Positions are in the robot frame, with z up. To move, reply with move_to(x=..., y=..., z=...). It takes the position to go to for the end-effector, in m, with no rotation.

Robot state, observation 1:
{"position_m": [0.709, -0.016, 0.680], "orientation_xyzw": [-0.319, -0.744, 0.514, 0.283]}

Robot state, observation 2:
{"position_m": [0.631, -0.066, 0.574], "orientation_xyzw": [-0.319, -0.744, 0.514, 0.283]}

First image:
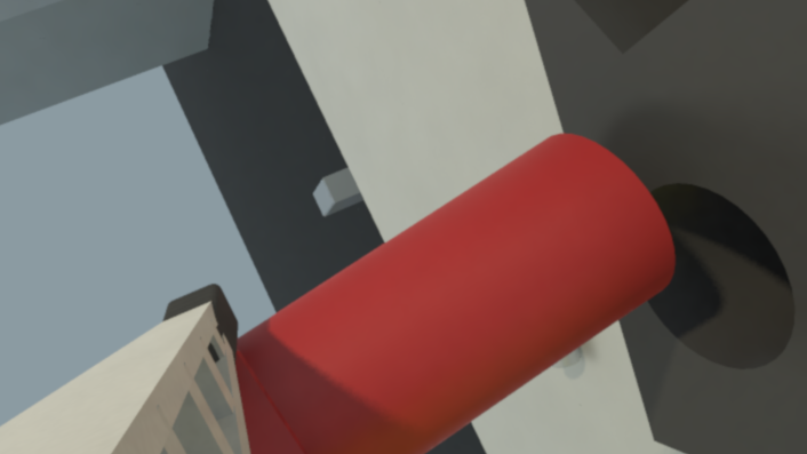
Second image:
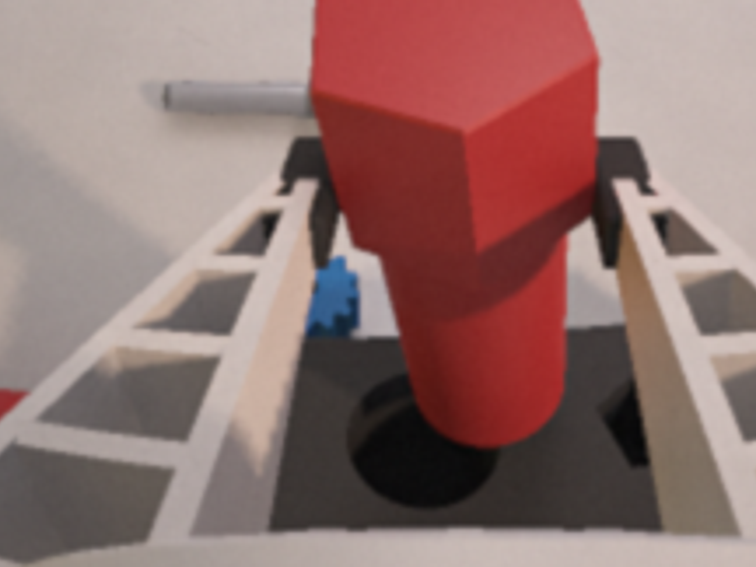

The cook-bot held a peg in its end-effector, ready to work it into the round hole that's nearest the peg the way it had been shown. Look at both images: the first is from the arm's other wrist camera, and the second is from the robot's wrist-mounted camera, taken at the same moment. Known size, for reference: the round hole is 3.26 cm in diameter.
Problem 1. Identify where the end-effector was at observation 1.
[0.709, -0.016, 0.680]
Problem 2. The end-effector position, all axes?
[0.631, -0.066, 0.574]
